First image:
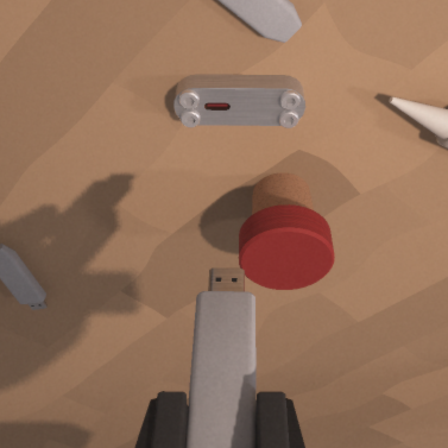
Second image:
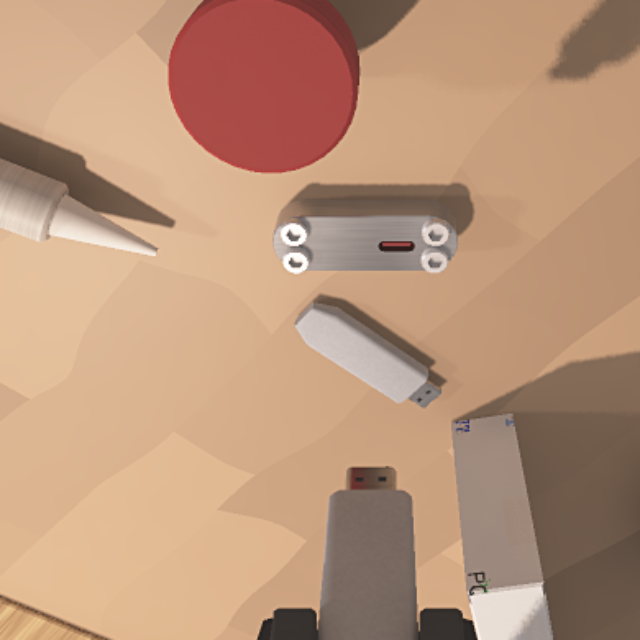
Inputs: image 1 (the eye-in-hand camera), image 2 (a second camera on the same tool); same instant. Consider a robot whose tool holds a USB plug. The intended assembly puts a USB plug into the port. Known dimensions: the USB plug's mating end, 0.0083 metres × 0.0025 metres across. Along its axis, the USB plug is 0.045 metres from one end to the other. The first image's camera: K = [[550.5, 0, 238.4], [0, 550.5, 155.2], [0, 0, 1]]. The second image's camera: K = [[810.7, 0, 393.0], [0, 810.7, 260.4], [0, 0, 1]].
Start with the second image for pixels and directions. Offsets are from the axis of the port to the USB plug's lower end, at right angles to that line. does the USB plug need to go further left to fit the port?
no

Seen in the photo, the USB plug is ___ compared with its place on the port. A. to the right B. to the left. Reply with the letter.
B

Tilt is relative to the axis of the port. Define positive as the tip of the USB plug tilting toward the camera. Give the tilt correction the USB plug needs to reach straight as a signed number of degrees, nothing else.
5

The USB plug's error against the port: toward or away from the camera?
Away
